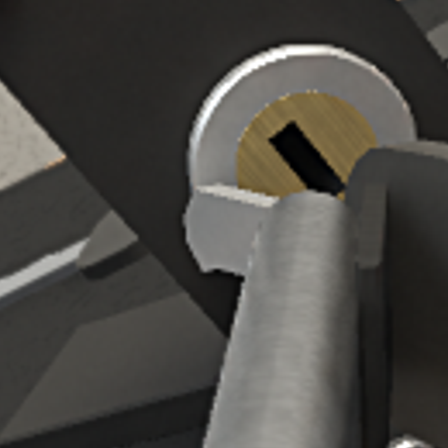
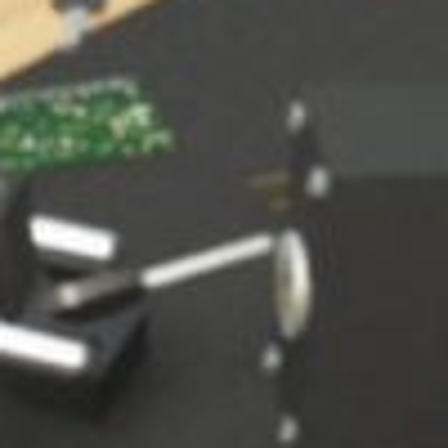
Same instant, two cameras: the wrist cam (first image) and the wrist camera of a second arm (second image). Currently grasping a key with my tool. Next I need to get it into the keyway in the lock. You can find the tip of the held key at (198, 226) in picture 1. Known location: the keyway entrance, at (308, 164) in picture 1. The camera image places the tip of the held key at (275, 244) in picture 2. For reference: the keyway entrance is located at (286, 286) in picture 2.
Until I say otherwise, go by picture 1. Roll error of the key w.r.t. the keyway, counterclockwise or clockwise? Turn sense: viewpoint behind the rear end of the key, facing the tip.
Clockwise
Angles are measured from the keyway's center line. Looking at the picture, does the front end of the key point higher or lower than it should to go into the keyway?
lower
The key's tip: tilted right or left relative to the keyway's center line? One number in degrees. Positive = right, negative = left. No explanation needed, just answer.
-17.0
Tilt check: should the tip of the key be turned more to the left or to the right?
right
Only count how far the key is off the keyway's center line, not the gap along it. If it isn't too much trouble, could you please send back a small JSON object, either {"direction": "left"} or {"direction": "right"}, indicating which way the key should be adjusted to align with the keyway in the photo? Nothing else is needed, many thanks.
{"direction": "right"}
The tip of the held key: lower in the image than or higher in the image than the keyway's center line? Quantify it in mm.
5 mm lower
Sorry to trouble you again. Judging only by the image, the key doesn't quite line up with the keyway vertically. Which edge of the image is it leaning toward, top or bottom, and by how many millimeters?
Bottom, 5 mm
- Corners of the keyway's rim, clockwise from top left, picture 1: (267, 140), (292, 119), (347, 187), (323, 207)
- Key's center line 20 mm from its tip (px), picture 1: (296, 254)
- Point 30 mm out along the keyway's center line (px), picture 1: (383, 249)
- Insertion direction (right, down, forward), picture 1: [-0.28, -0.28, 0.92]
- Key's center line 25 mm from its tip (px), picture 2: (173, 276)
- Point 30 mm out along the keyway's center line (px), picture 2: (149, 292)
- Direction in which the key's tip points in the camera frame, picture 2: [0.89, -0.27, 0.36]
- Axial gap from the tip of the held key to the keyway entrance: 1 mm
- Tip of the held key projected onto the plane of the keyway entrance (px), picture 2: (278, 243)
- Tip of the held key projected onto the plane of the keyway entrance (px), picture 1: (196, 224)
